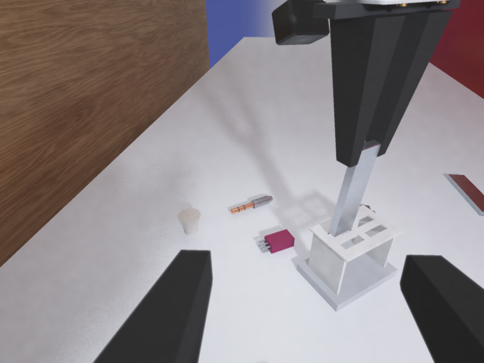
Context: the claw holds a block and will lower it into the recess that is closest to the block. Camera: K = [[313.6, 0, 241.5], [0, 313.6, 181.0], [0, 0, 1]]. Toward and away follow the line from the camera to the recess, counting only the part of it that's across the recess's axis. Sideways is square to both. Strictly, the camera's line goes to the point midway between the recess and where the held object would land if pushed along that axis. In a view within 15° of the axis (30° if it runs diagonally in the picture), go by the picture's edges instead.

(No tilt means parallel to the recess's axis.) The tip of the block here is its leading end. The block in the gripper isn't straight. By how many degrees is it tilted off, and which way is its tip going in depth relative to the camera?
3°, tip away from the camera
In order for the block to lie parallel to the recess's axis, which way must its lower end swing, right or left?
Right
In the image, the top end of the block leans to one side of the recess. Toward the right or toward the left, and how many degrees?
Toward the right, 4°
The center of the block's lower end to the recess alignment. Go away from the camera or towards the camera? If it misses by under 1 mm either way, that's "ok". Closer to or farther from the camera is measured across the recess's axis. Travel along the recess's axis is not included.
Away
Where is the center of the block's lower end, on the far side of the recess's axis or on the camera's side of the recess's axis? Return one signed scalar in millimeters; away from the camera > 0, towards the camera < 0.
-2.0
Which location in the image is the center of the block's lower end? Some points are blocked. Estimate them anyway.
(340, 230)
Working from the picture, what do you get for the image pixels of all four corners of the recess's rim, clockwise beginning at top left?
(326, 233), (345, 225), (352, 230), (333, 239)
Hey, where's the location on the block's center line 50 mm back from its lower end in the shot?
(354, 183)
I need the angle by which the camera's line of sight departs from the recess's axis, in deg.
50°
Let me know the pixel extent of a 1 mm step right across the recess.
1.2
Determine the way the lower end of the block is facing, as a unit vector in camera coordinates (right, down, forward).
[-0.04, 0.80, 0.60]
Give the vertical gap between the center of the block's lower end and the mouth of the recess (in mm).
3.1 mm
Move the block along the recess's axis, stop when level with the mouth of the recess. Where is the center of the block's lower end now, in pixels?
(339, 233)
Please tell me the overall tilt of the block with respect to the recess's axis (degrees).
5°
